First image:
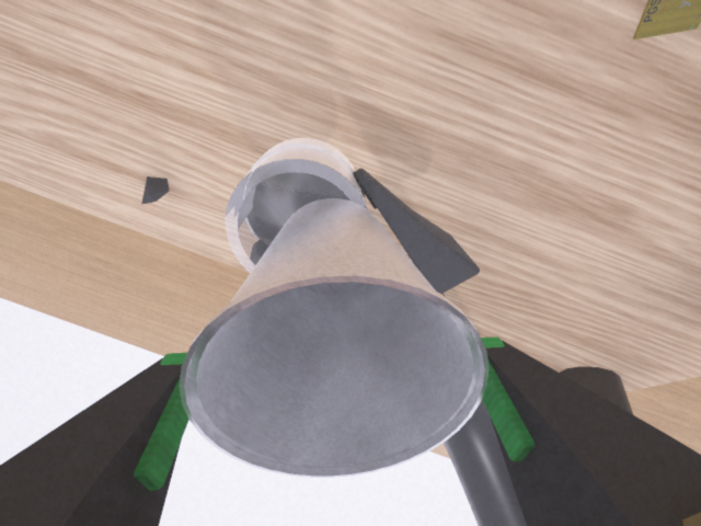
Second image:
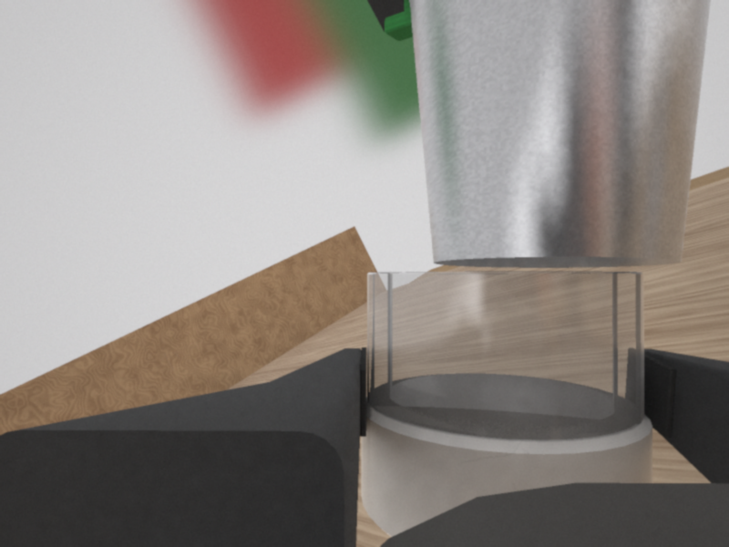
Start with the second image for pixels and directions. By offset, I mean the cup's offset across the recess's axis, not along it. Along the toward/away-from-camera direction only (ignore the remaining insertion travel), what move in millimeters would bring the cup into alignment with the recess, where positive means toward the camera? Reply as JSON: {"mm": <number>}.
{"mm": -12}
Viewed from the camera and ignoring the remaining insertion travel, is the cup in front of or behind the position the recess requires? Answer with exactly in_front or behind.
in_front
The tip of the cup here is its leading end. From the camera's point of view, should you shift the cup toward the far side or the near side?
The far side
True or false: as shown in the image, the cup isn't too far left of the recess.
True
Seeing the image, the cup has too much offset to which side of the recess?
The right
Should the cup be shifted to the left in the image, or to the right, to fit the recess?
It should be shifted to the left.
